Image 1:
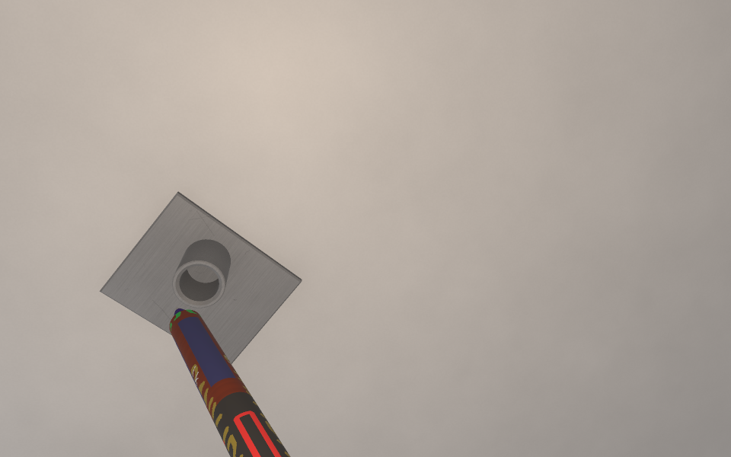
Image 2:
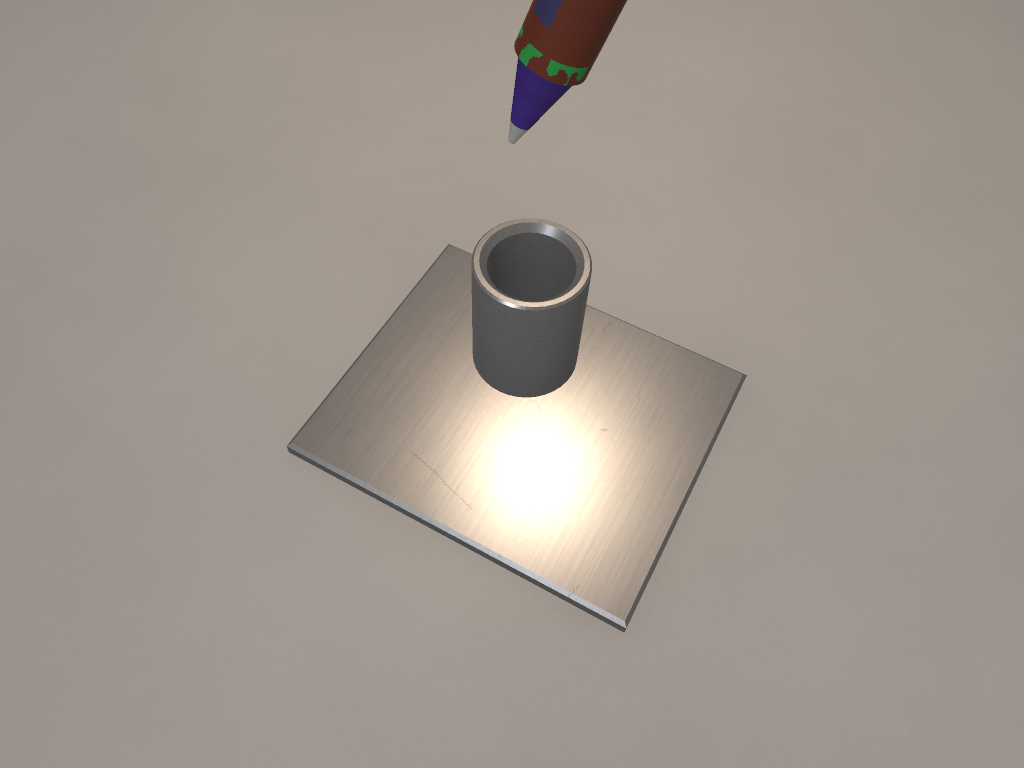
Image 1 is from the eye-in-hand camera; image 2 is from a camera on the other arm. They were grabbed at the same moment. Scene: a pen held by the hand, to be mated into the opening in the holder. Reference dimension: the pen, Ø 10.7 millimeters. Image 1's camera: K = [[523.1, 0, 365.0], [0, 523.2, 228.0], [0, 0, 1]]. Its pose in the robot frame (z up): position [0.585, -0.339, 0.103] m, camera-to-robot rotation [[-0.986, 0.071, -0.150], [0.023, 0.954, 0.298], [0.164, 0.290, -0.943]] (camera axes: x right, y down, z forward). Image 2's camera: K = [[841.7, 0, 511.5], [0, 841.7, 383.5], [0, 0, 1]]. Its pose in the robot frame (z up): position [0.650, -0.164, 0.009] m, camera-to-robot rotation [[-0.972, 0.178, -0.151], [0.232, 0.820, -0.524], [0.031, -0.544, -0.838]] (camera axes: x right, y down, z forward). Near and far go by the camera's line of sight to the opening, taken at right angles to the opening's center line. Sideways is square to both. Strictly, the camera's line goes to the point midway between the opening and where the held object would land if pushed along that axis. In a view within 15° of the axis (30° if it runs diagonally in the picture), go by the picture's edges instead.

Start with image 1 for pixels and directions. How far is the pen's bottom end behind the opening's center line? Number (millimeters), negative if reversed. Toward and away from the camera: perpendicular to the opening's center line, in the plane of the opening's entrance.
0.0
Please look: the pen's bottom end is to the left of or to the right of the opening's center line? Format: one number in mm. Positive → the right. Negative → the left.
-4.4
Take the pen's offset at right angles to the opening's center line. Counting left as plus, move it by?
-4.4 mm
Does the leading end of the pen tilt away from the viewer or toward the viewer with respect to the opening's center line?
Away
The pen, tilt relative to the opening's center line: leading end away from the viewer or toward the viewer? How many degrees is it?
9° away
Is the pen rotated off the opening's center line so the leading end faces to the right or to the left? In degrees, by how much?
19° left
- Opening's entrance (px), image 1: [198, 284]
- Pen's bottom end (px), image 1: [177, 308]
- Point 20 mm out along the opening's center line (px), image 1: [191, 306]
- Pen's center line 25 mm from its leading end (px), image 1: [193, 338]
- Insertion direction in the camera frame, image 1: [-0.16, -0.29, 0.94]
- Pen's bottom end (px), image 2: [511, 141]
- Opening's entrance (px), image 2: [532, 261]
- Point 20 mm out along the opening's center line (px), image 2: [538, 173]
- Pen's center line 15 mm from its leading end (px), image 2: [553, 53]
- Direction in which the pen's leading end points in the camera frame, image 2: [-0.38, 0.57, 0.73]
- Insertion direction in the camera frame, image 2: [-0.03, 0.54, 0.84]
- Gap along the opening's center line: 25.2 mm
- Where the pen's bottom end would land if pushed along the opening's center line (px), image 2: [507, 256]
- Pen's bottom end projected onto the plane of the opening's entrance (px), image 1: [188, 281]
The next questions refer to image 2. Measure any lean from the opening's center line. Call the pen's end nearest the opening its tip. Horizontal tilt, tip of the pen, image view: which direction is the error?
Left
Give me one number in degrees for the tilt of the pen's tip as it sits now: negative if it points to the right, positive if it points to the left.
+20°
